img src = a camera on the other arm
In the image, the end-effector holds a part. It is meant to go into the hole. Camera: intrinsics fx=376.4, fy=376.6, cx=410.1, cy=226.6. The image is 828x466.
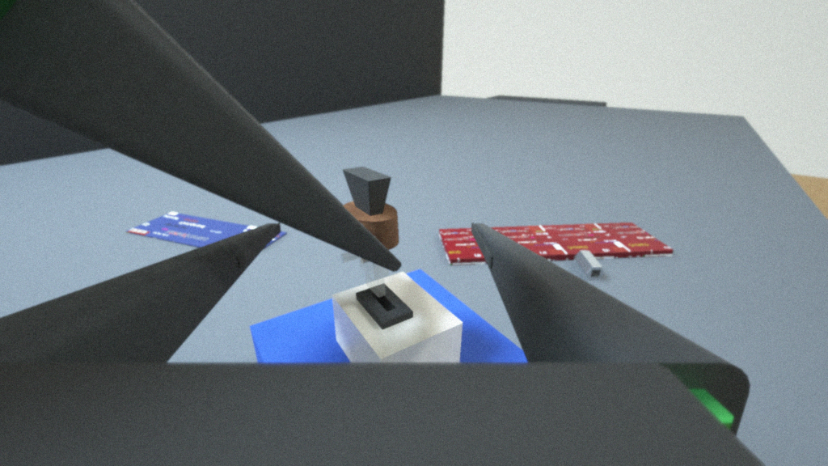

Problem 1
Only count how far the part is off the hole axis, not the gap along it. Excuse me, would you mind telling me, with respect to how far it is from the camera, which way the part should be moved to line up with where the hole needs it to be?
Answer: Nearer the camera

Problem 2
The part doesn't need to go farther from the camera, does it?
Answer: No, it doesn't.

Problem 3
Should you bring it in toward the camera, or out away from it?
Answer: In toward the camera

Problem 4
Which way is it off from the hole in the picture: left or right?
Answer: Left

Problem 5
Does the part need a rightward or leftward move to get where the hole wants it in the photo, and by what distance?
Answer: Rightward, 3.1 mm

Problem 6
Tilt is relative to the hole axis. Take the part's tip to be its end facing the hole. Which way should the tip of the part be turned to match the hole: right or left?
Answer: Left

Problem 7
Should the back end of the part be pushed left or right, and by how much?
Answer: Right, 2°

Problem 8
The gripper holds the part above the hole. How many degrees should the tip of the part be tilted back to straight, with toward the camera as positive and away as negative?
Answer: -5°

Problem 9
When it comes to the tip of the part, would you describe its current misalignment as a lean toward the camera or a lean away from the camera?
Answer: Toward

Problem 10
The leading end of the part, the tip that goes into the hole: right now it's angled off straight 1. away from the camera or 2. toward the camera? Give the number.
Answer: 2
